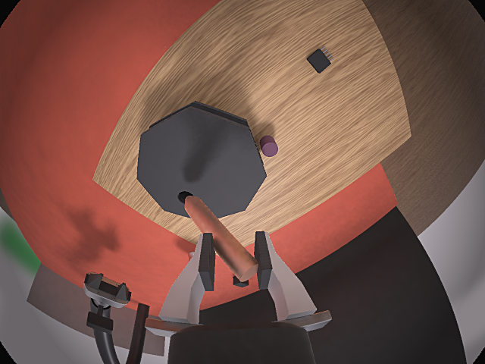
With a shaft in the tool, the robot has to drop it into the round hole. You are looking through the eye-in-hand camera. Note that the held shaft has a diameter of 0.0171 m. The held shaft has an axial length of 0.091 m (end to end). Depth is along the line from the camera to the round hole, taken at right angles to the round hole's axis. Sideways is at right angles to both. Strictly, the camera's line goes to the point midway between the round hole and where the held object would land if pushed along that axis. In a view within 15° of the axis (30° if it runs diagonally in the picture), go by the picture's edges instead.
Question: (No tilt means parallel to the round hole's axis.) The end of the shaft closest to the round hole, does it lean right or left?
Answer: It leans left.
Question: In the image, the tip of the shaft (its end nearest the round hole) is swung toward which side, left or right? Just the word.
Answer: left
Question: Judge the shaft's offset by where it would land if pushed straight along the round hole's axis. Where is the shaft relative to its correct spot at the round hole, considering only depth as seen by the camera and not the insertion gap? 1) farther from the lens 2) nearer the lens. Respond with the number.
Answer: 2
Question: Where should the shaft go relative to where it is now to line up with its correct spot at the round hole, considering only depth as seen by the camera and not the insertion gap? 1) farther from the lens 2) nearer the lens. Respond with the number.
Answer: 1
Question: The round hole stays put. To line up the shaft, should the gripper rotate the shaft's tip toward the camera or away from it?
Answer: Rotate the tip 16° toward the camera.
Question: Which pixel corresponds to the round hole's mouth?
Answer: x=186, y=198
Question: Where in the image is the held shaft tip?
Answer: x=188, y=198
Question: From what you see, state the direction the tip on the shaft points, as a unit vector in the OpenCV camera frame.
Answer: [-0.62, -0.47, 0.63]
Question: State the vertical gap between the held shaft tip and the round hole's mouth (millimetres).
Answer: 13.8
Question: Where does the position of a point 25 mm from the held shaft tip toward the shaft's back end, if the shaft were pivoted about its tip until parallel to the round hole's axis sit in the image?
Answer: x=183, y=219
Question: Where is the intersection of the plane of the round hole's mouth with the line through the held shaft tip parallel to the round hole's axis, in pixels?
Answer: x=191, y=189
